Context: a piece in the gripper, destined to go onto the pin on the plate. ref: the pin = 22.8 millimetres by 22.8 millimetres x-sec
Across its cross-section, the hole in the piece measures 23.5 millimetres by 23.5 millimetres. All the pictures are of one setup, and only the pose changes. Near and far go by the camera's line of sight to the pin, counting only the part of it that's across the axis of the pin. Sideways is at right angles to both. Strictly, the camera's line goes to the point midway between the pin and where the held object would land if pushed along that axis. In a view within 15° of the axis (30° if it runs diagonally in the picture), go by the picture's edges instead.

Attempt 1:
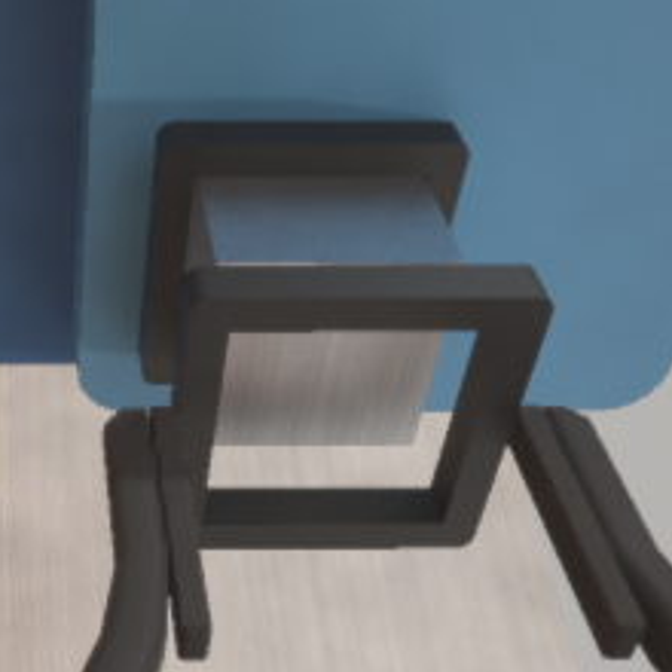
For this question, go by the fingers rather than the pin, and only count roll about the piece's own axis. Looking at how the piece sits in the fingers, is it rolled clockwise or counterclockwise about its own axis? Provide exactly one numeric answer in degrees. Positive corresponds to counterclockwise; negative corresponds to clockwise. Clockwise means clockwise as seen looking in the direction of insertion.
0
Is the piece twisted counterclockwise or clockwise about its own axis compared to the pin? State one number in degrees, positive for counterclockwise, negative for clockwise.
0
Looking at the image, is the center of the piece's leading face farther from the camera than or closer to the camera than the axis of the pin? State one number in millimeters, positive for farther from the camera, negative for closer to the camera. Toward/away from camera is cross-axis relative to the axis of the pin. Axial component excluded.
0.0
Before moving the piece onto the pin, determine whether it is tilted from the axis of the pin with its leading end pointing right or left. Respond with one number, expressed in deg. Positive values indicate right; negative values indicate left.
0
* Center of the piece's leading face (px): (332, 397)

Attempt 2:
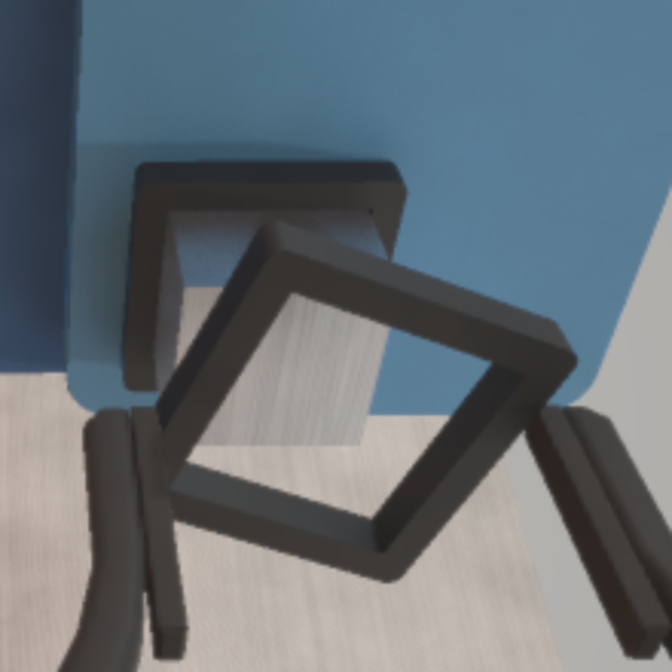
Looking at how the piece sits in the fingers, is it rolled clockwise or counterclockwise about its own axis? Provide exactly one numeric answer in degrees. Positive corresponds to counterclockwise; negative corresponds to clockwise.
-21
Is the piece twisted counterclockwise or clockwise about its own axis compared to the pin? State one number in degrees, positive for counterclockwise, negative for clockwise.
-21
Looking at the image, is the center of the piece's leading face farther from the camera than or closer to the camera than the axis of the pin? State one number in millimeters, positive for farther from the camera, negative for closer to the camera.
-11.3
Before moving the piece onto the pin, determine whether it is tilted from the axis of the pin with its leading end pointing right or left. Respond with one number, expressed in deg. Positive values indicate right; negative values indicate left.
-1
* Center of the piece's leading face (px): (330, 399)

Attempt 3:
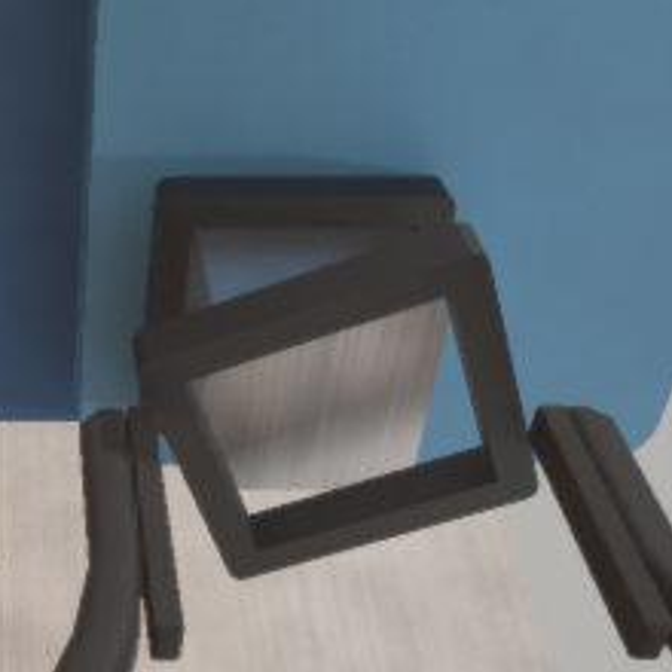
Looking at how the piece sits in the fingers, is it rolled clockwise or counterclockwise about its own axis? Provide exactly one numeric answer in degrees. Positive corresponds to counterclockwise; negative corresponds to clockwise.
23
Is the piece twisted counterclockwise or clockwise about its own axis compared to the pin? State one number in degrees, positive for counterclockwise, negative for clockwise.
23
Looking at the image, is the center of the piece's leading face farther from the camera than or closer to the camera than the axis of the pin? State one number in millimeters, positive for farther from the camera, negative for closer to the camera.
-4.5
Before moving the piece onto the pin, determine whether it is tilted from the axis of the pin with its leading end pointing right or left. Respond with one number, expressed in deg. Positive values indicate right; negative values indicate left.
1
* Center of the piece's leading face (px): (334, 398)

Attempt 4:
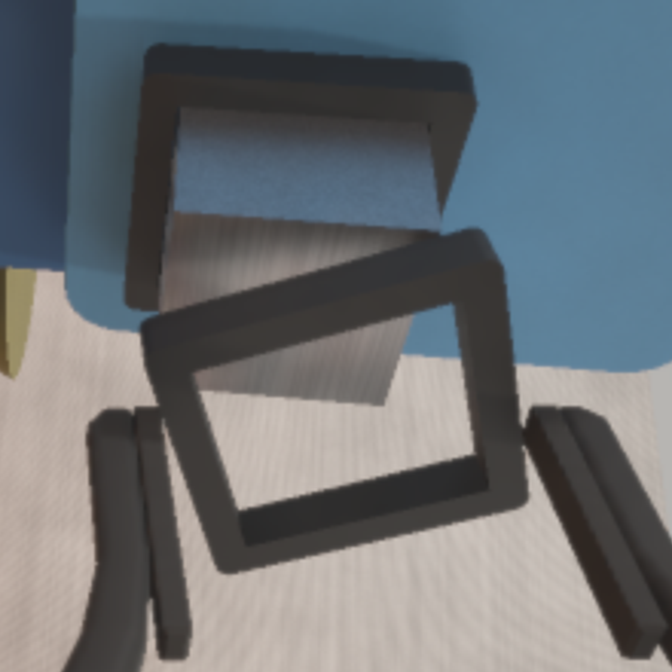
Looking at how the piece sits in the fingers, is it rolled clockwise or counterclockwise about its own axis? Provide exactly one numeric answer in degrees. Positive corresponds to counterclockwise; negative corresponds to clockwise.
19
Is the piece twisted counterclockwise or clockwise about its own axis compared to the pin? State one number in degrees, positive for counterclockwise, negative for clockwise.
19
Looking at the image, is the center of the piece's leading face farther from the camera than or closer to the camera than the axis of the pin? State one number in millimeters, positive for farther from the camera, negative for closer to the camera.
7.2
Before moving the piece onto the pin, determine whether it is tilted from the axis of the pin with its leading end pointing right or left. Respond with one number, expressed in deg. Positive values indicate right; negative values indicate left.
-9
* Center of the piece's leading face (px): (334, 397)
